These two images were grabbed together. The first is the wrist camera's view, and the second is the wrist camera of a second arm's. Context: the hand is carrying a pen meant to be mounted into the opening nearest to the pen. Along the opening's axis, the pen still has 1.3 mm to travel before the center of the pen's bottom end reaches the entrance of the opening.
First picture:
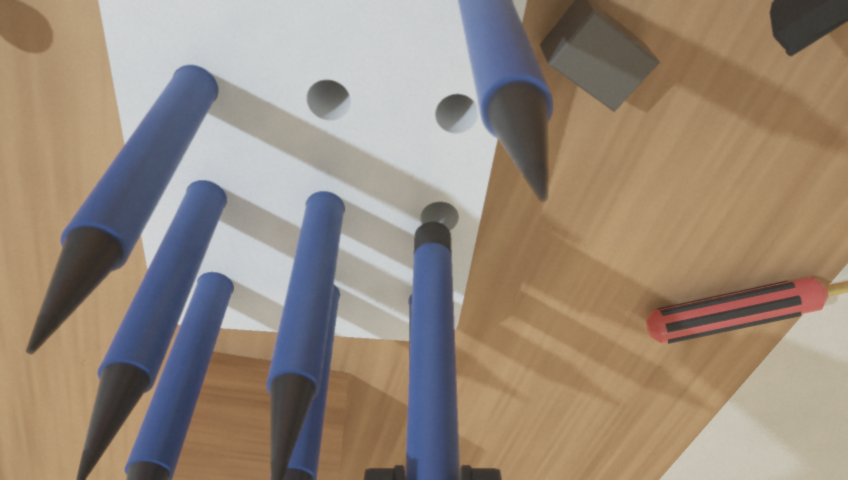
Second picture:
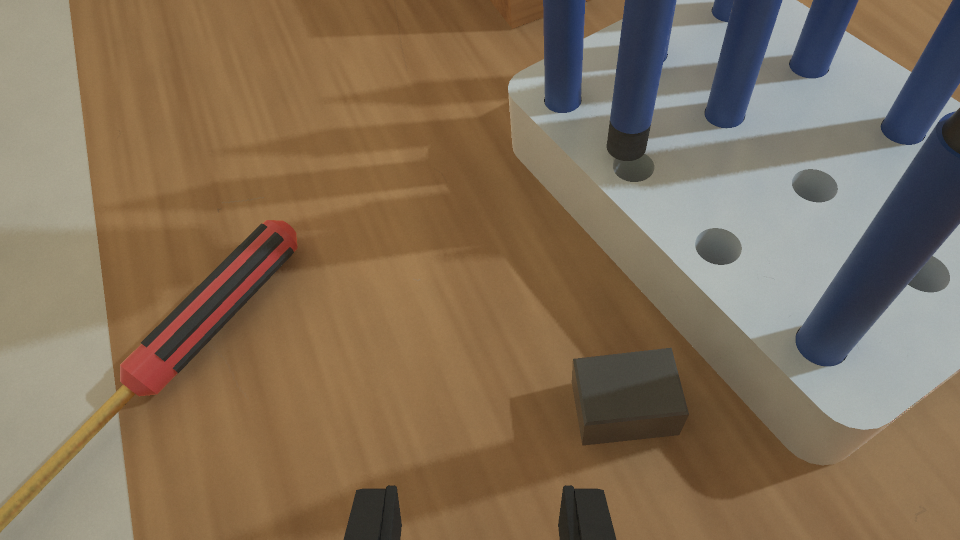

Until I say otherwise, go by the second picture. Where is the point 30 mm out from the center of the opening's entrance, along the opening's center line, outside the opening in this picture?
(647, 74)
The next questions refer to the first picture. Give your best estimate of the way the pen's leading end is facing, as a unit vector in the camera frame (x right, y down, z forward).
[0.00, -0.61, 0.79]
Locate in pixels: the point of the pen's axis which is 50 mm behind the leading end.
(432, 373)
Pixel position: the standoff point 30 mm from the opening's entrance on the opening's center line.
(444, 291)
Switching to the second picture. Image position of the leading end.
(625, 149)
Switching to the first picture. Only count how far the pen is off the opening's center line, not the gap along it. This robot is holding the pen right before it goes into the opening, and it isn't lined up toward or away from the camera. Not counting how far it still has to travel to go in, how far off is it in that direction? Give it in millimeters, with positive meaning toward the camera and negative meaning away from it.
-4.5 mm
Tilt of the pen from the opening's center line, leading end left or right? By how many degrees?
Right, 2°
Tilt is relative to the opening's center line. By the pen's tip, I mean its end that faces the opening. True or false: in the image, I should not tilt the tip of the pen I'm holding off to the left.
False
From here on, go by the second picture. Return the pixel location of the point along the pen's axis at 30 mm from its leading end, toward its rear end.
(641, 53)
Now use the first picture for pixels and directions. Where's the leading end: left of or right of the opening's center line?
Left
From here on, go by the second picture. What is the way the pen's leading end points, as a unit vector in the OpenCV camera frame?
[0.07, 0.55, 0.83]
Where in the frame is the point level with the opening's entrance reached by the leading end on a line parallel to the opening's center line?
(625, 152)
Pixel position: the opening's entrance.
(633, 166)
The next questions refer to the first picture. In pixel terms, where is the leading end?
(432, 234)
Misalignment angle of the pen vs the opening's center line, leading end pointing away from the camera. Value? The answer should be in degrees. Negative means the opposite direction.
0
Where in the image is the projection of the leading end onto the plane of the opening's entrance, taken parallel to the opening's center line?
(432, 231)
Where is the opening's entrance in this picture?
(439, 217)
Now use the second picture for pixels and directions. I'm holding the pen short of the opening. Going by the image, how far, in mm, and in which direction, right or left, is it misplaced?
2.5 mm, left
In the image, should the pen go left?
No
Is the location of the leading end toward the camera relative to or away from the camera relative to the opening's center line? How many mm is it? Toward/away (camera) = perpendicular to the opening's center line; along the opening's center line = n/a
Away, 4.3 mm
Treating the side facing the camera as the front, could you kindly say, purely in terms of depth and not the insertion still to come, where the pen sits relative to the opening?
Behind it
